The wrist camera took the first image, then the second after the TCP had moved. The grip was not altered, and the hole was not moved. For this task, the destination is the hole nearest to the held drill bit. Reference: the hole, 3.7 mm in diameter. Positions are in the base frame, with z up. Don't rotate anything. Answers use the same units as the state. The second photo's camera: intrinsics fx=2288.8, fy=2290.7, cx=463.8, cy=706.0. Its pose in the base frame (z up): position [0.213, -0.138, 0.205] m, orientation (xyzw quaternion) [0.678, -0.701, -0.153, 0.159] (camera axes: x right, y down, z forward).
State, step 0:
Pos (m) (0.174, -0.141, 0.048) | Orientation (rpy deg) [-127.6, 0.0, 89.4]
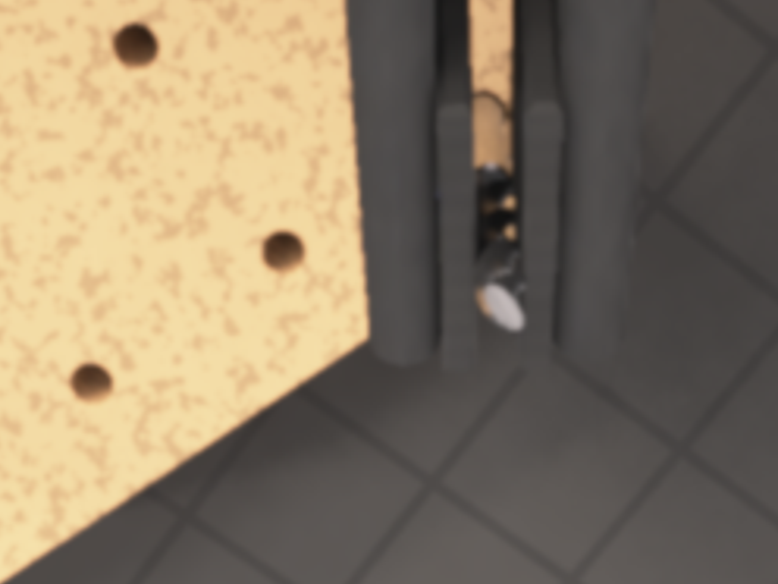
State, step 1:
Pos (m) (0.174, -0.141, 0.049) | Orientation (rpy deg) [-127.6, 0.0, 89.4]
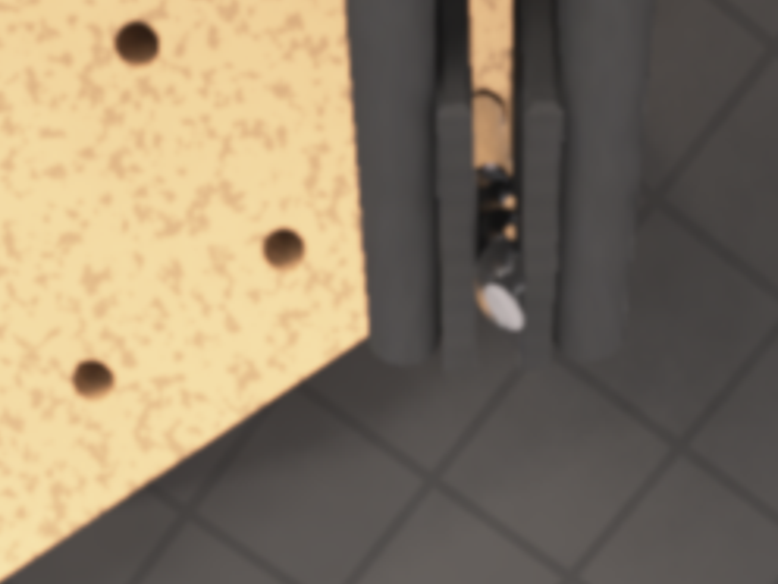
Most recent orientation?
[-127.6, 0.0, 89.4]
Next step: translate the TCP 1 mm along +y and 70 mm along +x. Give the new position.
(0.244, -0.140, 0.049)
